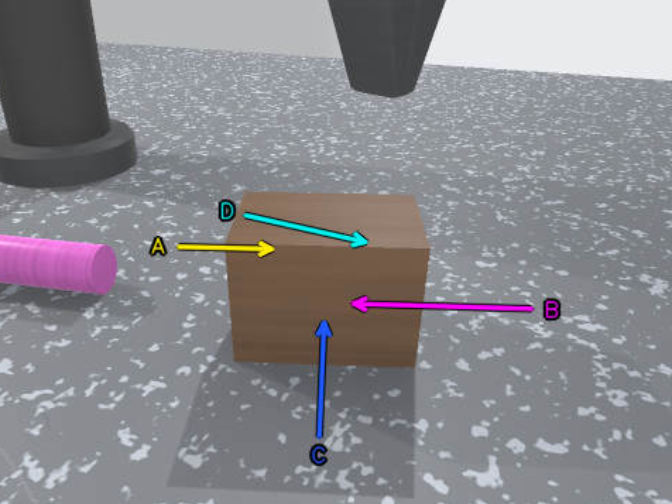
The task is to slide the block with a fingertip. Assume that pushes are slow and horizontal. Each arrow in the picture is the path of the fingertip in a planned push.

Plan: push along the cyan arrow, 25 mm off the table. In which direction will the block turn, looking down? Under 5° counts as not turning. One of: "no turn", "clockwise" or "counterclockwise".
clockwise
